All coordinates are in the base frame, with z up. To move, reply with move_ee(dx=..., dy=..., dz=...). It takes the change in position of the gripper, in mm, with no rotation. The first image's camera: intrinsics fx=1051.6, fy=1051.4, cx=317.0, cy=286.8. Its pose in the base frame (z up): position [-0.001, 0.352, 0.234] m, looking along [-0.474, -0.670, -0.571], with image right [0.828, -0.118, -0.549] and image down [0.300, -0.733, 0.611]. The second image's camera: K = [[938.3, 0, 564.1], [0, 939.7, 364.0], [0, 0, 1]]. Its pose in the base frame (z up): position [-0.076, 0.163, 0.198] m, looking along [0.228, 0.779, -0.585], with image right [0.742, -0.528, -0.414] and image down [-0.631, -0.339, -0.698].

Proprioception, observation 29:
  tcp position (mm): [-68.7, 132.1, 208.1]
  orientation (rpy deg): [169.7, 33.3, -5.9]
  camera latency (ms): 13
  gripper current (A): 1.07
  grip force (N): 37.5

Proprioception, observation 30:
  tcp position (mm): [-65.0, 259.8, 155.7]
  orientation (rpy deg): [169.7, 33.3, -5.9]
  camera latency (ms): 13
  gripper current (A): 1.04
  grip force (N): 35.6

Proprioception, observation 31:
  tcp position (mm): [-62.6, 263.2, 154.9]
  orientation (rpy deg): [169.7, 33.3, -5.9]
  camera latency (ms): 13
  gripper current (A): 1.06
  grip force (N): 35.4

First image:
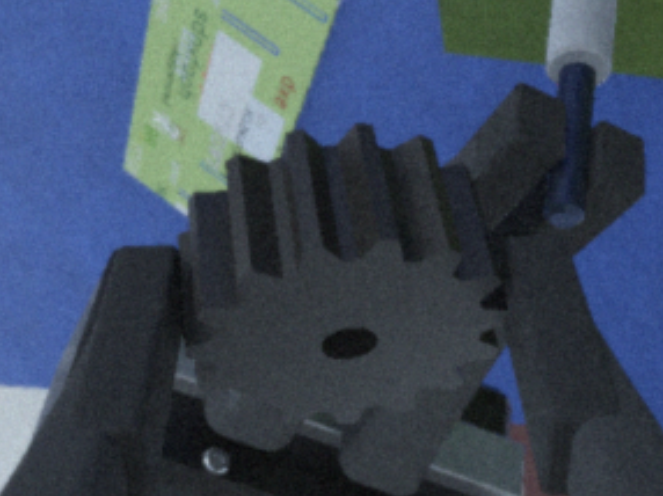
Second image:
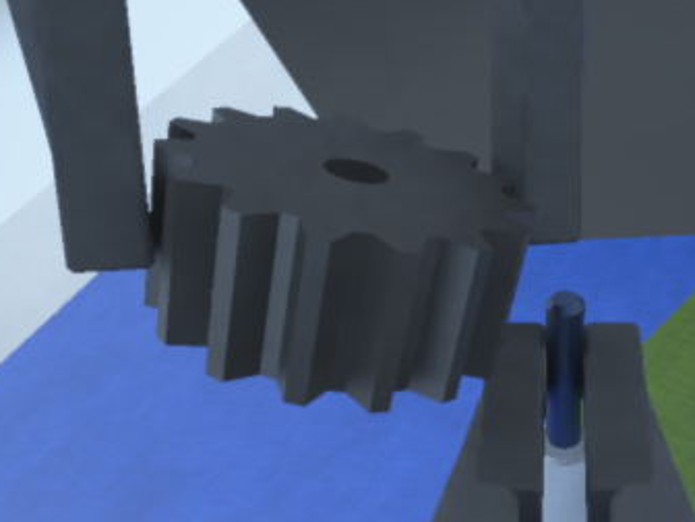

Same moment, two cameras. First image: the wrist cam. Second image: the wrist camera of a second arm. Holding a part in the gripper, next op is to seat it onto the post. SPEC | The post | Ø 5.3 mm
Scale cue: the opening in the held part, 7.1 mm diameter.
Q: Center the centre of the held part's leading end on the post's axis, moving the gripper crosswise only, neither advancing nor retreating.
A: move_ee(dx=27.4, dy=-4.0, dz=-11.0)
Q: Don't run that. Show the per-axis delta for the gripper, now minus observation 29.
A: [6.1, 131.1, -53.2]
